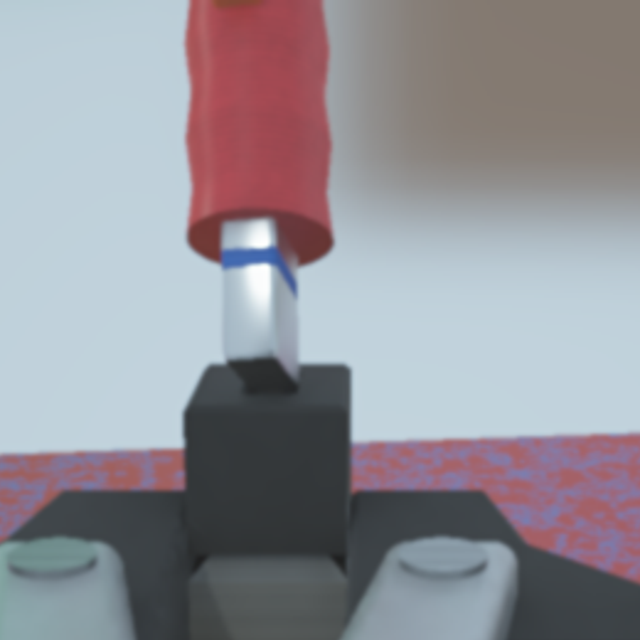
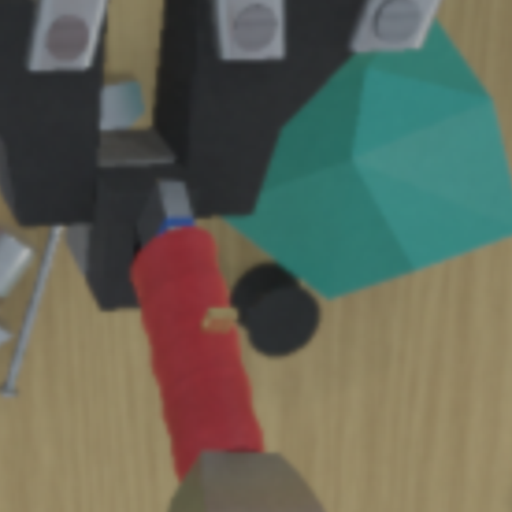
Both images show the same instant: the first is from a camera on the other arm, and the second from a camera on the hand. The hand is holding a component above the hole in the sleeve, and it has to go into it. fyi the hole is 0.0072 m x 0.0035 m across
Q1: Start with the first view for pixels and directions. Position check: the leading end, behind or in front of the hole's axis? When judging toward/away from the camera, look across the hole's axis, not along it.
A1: in front
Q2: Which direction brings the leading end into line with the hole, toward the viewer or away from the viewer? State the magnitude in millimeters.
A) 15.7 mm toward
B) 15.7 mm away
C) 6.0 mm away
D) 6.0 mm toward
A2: C
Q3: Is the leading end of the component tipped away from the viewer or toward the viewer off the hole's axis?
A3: toward
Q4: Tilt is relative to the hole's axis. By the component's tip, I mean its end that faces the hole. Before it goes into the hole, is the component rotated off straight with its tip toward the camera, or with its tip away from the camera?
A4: It's rotated with its tip toward the camera.
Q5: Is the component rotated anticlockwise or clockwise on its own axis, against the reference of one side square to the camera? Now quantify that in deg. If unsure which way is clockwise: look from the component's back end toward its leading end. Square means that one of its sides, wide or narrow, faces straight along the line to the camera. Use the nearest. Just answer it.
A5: 12.4° clockwise
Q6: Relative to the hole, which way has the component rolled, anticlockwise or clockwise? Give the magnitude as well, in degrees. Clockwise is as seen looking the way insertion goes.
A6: 8.4° clockwise
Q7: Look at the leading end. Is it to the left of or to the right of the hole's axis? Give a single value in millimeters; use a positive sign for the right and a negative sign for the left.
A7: -0.5
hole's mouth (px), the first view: (271, 382)
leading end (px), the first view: (262, 373)
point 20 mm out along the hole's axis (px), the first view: (264, 40)
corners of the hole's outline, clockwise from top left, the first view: (247, 371), (302, 371), (297, 394), (238, 394)
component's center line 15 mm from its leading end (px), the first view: (258, 128)
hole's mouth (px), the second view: (149, 252)
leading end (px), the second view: (159, 203)
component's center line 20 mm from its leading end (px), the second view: (194, 353)
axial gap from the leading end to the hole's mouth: 1.7 mm
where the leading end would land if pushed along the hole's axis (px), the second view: (156, 197)
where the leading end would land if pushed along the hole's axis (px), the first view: (263, 403)
